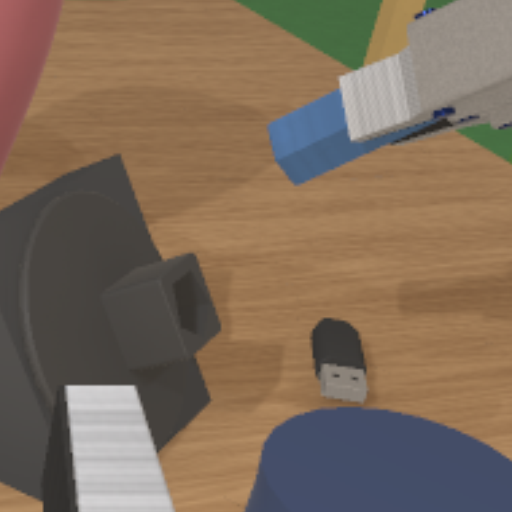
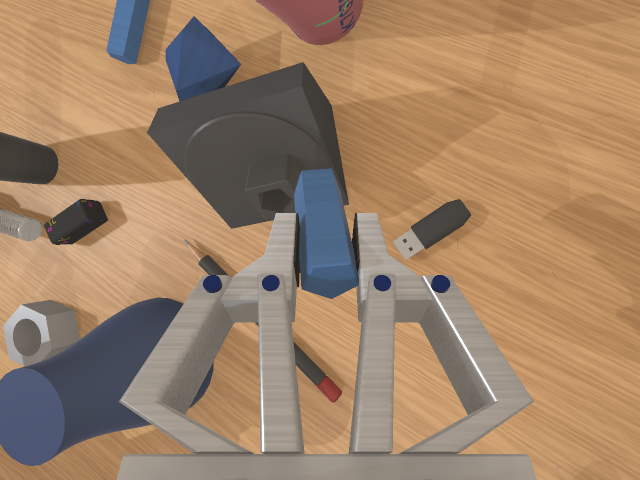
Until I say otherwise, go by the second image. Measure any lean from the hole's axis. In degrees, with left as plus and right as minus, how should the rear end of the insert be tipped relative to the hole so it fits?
+5°
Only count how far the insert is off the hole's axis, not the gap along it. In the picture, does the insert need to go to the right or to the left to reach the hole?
It needs to go to the left.
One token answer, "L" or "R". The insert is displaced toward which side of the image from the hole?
R
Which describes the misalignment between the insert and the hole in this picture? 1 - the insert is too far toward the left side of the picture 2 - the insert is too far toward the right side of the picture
2
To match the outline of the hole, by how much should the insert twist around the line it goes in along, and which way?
Anticlockwise, 18°.
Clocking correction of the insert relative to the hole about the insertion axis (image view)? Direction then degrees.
CCW 18 deg
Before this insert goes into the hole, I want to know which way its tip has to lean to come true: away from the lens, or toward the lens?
Toward the lens
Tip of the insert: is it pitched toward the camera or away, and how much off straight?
Away, 9°
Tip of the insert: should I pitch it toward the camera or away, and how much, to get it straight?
Toward, 9°
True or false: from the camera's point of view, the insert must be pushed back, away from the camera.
True
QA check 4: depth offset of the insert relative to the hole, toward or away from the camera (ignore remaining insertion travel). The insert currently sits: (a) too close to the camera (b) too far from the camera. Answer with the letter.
a
